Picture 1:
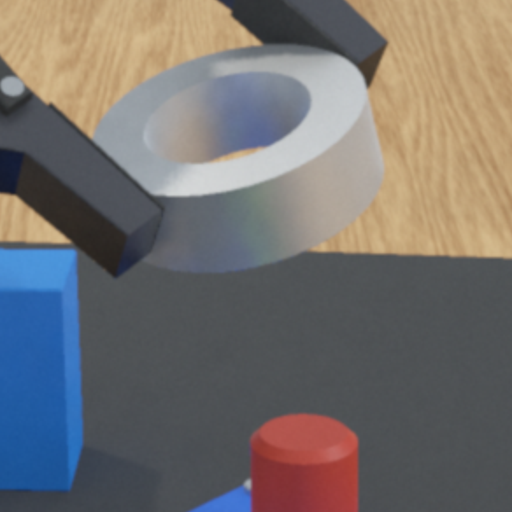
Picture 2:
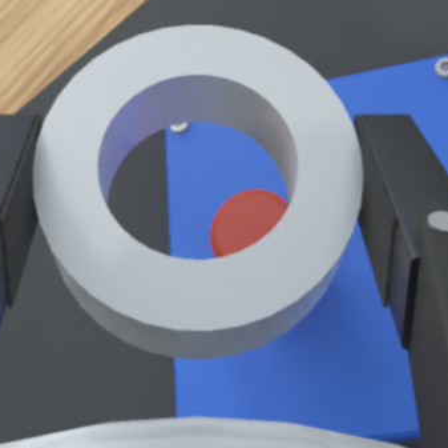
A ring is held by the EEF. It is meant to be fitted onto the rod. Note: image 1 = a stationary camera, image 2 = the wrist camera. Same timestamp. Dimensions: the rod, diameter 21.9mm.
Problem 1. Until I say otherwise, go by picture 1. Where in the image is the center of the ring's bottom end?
(247, 192)
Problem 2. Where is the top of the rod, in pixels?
(303, 432)
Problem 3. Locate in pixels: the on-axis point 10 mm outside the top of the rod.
(303, 387)
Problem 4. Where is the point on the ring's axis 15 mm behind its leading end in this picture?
(230, 130)
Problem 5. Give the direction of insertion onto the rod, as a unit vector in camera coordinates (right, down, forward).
[0.03, 0.95, 0.31]
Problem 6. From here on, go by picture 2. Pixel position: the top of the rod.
(250, 229)
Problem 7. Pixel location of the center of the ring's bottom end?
(197, 203)
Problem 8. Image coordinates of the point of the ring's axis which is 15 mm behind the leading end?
(197, 168)
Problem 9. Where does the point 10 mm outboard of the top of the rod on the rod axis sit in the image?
(239, 214)
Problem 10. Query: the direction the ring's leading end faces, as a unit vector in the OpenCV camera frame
[0.00, 0.57, 0.82]
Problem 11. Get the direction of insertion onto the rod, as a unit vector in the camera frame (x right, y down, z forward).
[0.31, 0.54, 0.79]
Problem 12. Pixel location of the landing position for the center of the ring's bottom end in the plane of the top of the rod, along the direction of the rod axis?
(263, 280)
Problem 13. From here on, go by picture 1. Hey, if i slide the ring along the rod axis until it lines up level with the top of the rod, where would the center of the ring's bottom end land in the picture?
(250, 418)
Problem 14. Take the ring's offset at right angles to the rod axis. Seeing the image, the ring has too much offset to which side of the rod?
The left
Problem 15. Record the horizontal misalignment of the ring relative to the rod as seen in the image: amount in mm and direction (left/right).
10.9 mm left
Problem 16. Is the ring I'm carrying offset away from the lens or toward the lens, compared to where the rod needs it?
It's offset away from the lens.
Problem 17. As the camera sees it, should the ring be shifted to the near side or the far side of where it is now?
the near side
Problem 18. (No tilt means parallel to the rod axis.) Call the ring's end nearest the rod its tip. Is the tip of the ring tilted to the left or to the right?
The tip is tilted to the right.
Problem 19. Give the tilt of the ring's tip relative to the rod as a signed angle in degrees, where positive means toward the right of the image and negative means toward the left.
+12°
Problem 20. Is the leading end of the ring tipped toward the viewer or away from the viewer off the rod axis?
away
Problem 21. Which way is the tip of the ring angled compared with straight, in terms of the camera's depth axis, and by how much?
Away from the camera, 13°
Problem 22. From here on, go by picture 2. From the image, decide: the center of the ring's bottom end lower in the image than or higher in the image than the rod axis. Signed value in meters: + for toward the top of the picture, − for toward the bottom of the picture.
-0.0127
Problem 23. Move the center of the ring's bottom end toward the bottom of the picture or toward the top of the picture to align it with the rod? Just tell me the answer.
up
